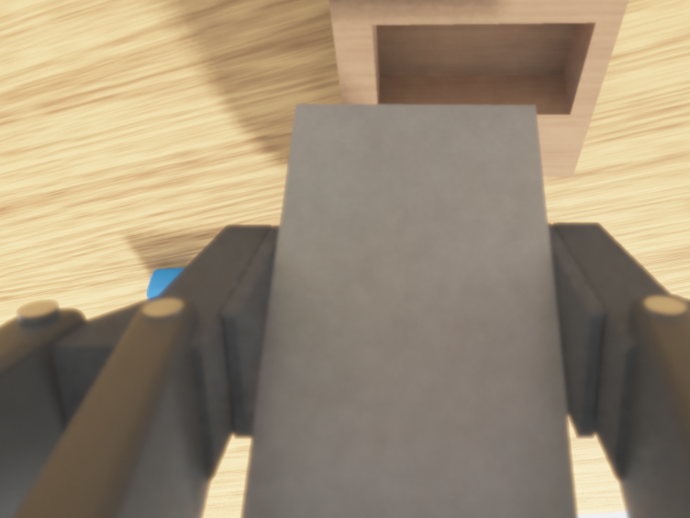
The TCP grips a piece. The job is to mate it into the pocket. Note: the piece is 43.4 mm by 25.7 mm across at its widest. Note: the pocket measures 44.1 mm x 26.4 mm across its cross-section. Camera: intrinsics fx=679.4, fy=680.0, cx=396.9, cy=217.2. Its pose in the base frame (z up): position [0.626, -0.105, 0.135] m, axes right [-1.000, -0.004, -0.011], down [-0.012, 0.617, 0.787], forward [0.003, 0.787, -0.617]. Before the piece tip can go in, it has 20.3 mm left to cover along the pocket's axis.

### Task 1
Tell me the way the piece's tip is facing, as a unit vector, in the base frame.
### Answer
[-0.01, -0.12, -0.99]
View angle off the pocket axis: 44.3°
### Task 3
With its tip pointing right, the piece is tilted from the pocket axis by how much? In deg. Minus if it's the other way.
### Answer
1.2
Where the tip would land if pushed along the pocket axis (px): [414, 73]
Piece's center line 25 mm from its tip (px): [413, 259]
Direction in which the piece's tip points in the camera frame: [0.03, -0.85, 0.52]
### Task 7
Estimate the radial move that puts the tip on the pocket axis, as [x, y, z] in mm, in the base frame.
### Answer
[-13.6, -0.3, 0.0]
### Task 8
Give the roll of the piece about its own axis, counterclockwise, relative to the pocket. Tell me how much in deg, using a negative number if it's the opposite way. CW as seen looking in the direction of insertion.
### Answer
0.0
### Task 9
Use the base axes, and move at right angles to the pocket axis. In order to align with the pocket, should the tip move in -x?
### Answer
Yes
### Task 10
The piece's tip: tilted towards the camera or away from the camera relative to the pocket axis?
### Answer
Towards
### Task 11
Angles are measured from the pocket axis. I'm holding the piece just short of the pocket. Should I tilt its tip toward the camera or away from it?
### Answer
Away from the camera.
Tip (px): [415, 146]
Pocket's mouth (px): [478, 73]
